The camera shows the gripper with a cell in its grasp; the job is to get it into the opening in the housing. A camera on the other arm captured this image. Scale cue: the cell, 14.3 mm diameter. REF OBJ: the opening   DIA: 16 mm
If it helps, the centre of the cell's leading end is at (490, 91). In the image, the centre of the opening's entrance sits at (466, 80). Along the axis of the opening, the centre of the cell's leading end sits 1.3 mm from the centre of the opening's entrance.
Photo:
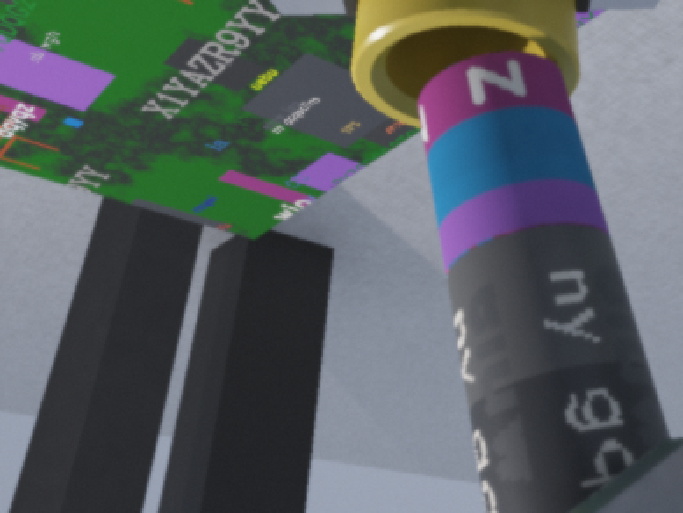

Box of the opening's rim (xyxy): [384, 33, 547, 121]
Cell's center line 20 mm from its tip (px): (537, 295)
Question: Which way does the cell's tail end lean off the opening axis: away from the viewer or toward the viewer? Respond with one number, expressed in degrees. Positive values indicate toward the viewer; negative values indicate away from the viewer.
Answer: 1
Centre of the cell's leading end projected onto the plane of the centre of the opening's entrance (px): (490, 80)
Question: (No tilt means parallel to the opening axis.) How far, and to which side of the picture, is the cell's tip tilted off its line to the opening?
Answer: 11° to the left
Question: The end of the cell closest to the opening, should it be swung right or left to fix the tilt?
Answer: It should be swung right.
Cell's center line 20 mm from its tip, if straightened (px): (491, 300)
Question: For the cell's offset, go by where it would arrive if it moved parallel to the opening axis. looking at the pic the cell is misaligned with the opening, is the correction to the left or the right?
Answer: to the left
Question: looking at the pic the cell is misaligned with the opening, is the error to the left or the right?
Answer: to the right
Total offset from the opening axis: 2.4 mm
